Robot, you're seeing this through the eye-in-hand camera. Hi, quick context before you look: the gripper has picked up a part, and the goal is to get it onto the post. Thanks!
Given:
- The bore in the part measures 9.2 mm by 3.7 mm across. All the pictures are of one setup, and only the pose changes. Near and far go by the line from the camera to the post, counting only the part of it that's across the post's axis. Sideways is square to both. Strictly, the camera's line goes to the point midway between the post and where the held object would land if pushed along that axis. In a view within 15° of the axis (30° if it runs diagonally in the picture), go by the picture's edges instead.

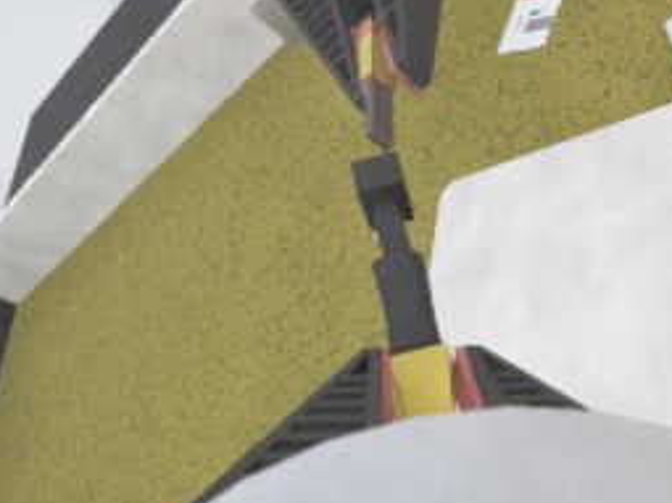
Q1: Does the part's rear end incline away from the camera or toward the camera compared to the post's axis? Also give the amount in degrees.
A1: 6.4° away
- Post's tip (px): (379, 143)

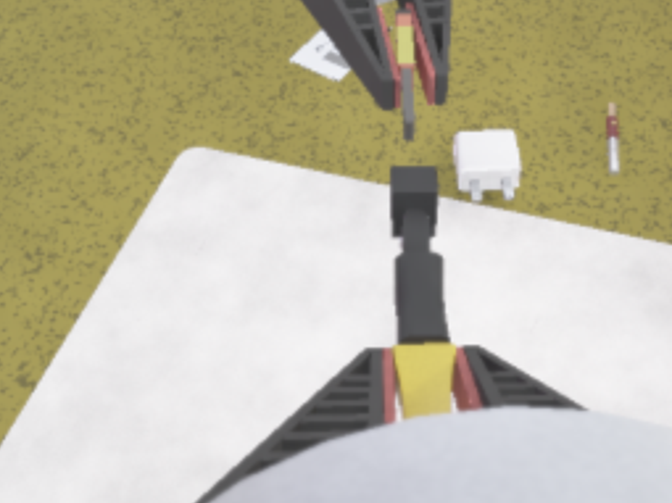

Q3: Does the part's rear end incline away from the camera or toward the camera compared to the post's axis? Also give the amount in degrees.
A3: 0.0°
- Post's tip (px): (409, 131)

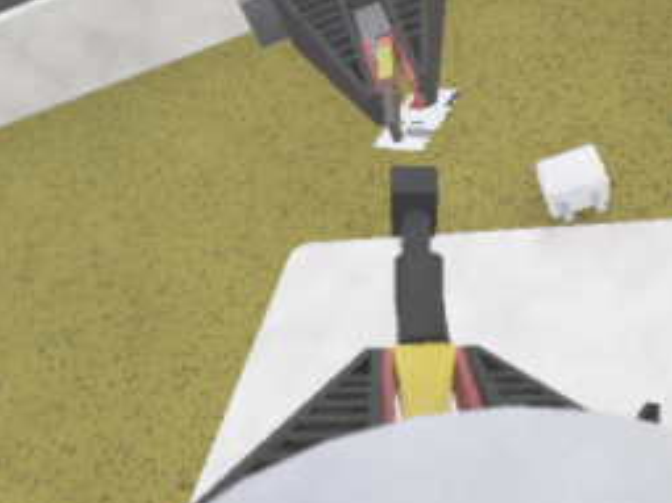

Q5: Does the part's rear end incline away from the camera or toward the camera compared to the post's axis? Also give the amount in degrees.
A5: 8.0° away
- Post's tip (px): (394, 132)

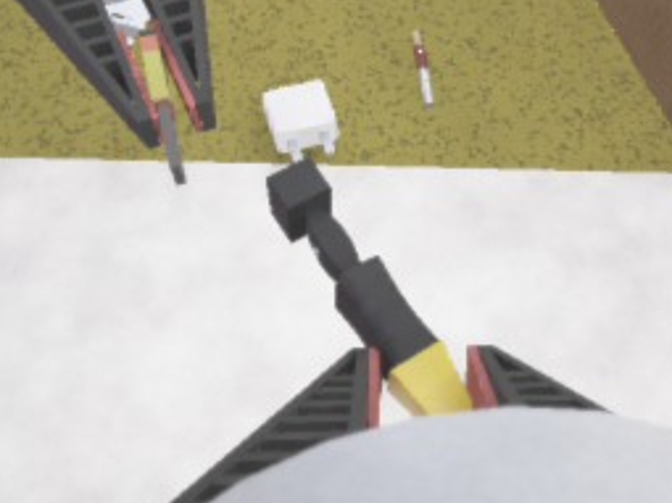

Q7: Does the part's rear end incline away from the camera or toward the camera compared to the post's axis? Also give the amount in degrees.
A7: 7.3° away
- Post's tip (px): (178, 176)

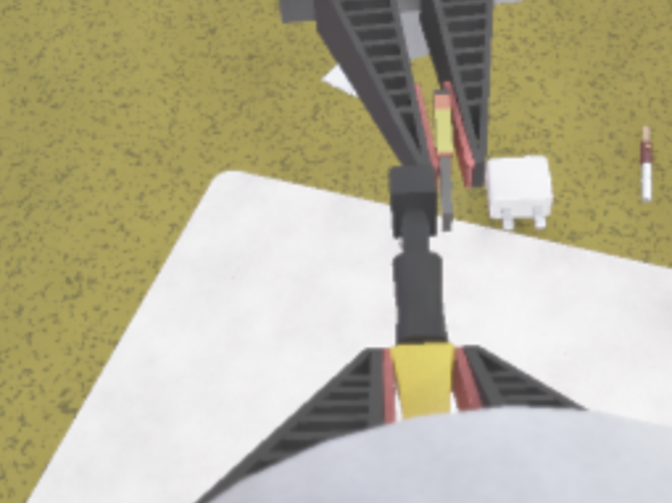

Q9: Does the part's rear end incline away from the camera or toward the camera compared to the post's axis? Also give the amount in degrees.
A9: 1.5° toward
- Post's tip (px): (447, 224)

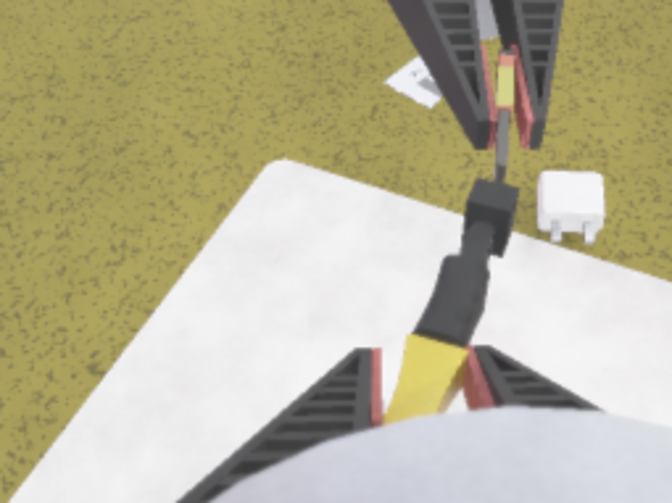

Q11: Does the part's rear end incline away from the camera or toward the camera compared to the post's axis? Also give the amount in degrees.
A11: 3.3° toward
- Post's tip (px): (500, 174)

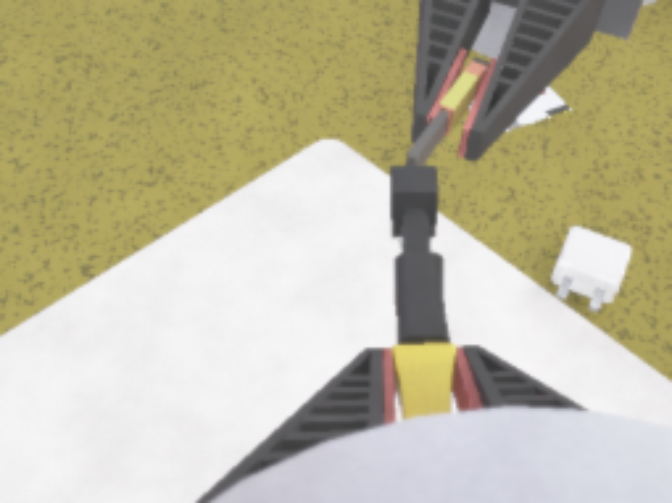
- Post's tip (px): (409, 167)

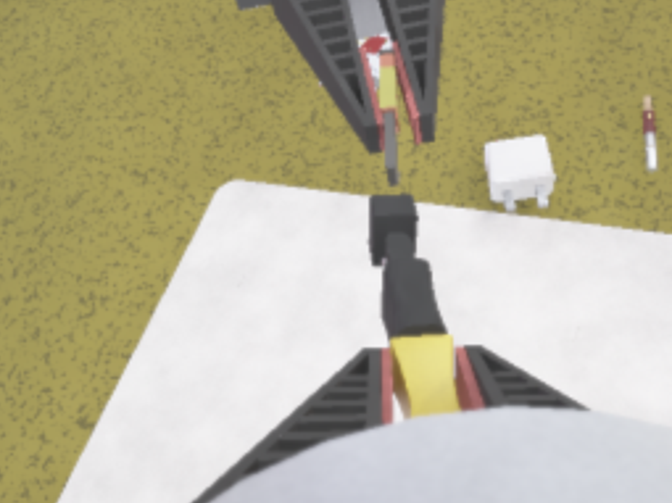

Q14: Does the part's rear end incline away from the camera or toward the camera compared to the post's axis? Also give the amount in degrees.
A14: 12.0° toward
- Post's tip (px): (392, 177)
